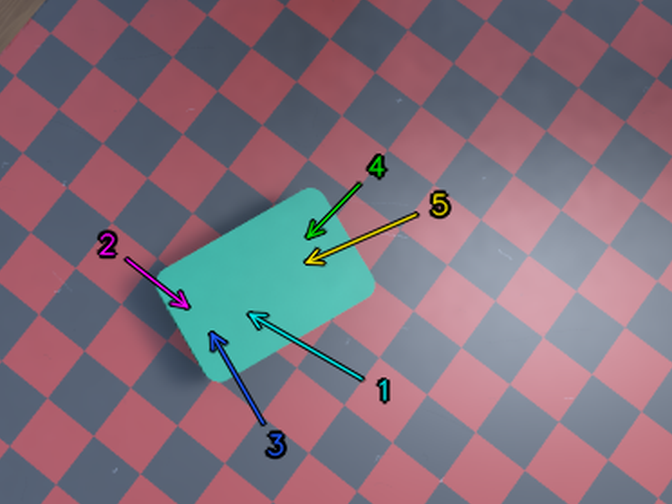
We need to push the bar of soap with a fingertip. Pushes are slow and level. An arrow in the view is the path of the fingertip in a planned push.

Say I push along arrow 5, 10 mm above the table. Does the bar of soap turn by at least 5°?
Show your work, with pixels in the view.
The push goes from (416, 214) to (307, 262).
In the view, it goes mostly left.
The center of mass is at (261, 284).
The push's line passes through the center of mass.
Pushing left, through the center of mass, slides it with almost no turn.
Answer: No
